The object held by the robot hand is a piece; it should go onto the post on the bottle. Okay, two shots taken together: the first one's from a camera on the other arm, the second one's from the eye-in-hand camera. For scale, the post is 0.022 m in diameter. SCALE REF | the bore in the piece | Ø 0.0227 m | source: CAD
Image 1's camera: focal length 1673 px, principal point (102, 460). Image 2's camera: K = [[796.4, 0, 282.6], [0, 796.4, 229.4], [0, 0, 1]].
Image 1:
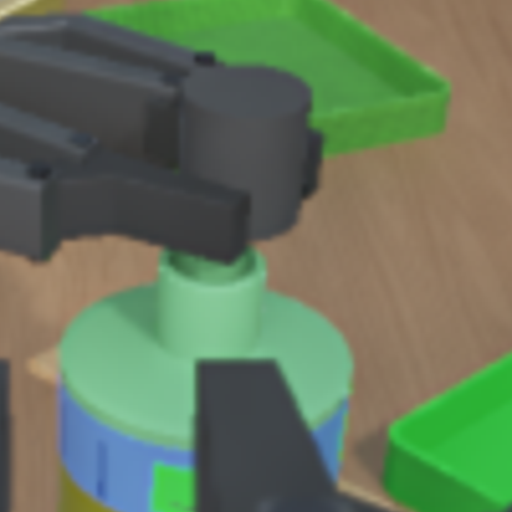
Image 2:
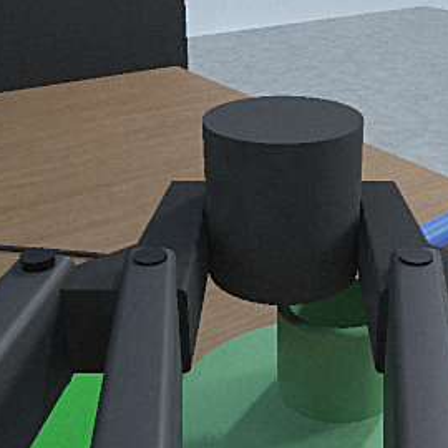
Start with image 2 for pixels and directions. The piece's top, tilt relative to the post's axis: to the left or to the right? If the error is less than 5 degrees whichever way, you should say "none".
none
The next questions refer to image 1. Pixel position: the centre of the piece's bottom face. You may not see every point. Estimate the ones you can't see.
(237, 212)
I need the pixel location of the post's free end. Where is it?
(212, 260)
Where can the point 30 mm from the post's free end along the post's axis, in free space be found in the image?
(222, 123)
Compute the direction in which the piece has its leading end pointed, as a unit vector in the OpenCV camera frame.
[-0.02, 0.80, 0.60]
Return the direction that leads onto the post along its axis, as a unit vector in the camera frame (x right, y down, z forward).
[-0.02, 0.80, 0.60]
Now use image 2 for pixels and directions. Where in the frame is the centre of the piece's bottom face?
(283, 268)
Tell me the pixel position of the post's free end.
(339, 300)
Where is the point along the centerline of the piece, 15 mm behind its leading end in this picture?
(283, 187)
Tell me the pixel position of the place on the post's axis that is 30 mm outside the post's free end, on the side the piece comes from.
(345, 137)
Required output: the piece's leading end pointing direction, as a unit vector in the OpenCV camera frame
[0.00, 0.91, 0.42]
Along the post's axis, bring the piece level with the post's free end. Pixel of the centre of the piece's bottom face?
(283, 301)
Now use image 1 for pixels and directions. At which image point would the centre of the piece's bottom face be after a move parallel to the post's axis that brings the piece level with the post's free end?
(235, 240)
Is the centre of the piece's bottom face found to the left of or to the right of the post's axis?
right
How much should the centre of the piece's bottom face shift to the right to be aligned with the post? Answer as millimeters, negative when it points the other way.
-4.3
